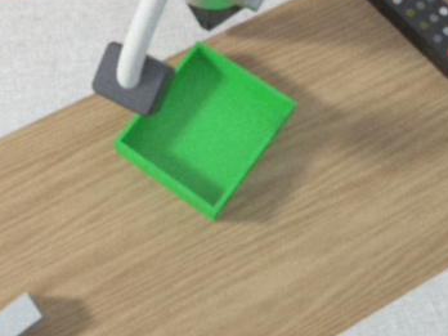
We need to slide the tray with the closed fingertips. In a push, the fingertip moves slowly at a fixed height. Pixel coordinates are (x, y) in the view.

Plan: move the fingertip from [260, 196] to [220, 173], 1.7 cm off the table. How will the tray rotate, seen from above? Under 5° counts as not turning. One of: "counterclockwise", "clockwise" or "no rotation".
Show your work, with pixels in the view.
In the view, it goes mostly left.
The center of mass is at [204, 130]. Projected to the push's height, it's at [205, 125].
The push's line passes below the center of mass.
Pushing left, below the center of mass, turns it clockwise.
Answer: clockwise
